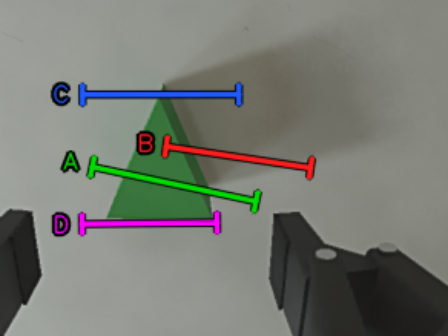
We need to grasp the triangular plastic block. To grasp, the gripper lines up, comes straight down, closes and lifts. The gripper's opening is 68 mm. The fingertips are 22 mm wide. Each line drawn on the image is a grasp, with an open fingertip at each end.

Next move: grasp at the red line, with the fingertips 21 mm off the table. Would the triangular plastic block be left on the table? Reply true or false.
true
